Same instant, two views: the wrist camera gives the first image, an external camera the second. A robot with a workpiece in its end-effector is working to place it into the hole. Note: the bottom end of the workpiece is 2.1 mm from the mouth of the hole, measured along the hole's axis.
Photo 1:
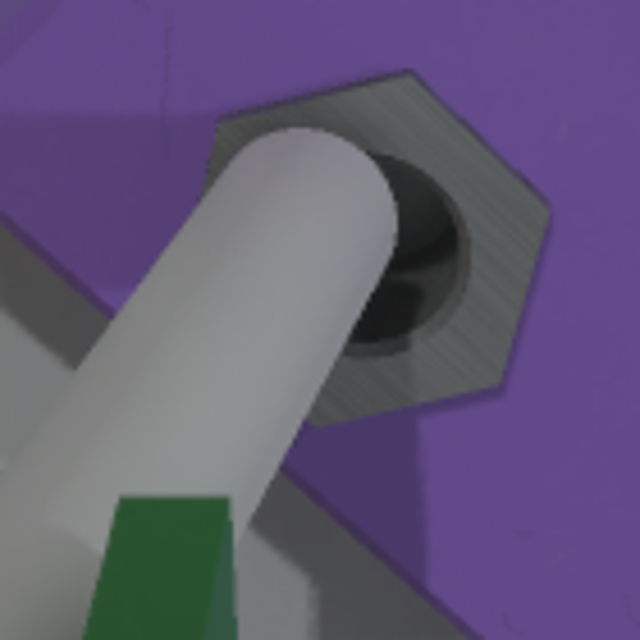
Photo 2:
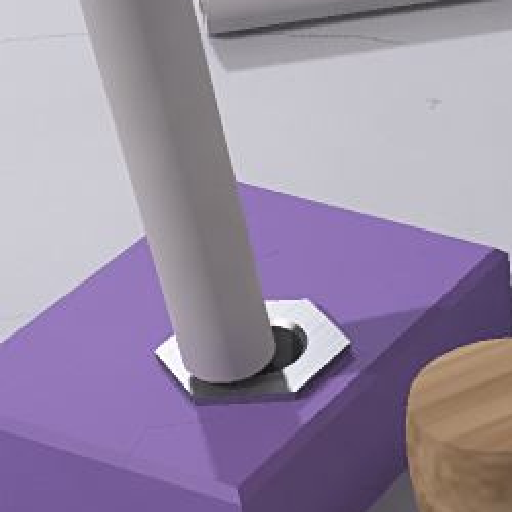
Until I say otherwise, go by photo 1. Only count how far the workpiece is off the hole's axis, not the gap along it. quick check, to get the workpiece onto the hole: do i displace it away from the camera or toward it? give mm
away from the camera, 2.7 mm

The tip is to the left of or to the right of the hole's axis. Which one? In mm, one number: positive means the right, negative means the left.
-4.2

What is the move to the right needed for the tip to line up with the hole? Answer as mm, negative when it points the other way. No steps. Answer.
4.2

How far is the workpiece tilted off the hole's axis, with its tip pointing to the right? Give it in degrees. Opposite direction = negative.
7

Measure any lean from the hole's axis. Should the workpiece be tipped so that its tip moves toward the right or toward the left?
Its tip should move toward the left.

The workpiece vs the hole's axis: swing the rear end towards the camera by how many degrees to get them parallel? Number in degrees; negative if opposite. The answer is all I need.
-2
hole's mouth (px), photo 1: (361, 256)
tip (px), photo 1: (305, 219)
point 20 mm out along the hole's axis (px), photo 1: (341, 373)
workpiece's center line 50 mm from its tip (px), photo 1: (129, 497)
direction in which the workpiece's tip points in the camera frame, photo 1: [0.13, -0.42, 0.90]
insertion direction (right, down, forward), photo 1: [0.02, -0.48, 0.88]
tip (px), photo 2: (228, 352)
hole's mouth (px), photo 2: (252, 346)
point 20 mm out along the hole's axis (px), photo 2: (230, 222)
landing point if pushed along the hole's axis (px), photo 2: (231, 365)
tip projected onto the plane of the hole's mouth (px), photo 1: (307, 207)

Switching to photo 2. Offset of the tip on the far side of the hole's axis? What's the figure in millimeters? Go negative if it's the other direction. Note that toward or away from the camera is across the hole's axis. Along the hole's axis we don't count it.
-3.8
